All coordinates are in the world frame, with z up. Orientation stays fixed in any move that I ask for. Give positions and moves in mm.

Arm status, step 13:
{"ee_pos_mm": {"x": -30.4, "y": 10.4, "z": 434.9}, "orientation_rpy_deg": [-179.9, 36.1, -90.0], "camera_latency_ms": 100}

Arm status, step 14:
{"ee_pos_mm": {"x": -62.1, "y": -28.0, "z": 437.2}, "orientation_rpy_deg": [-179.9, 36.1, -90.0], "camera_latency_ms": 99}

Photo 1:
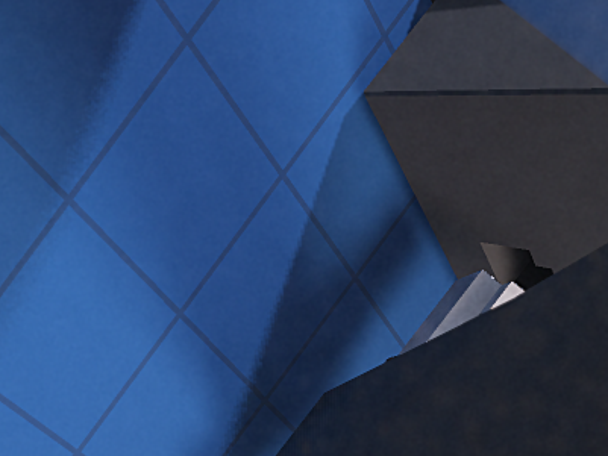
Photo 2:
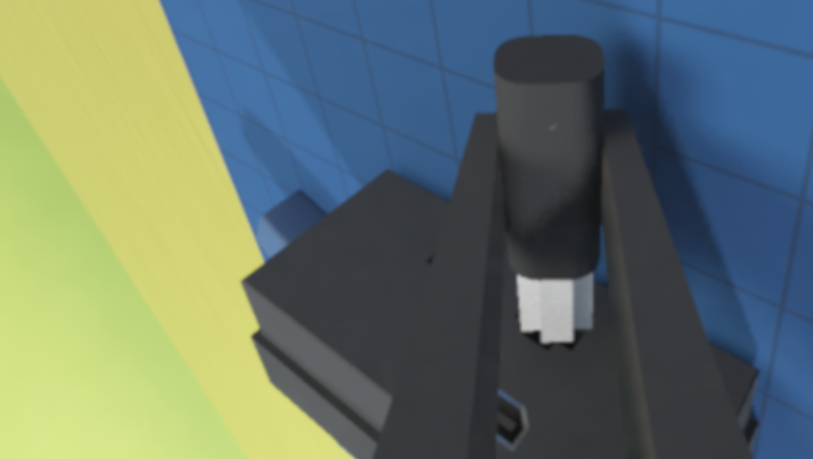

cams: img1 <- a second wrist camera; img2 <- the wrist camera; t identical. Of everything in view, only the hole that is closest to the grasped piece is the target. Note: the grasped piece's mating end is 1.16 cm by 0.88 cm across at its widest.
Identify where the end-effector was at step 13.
{"x": -30.4, "y": 10.4, "z": 434.9}
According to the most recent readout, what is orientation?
[-179.9, 36.1, -90.0]
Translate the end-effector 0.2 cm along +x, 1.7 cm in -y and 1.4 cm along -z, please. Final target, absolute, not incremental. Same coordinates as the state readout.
{"x": -60.1, "y": -45.0, "z": 423.2}
